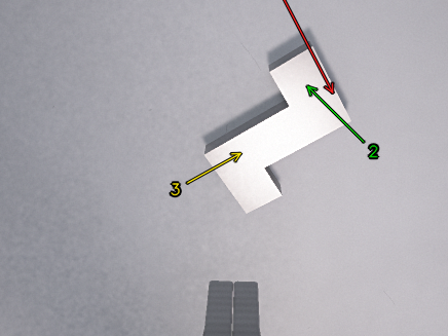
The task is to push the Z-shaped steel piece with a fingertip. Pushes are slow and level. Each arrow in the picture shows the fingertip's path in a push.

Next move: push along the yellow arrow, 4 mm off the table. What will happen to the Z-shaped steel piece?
It slides along with almost no turn.
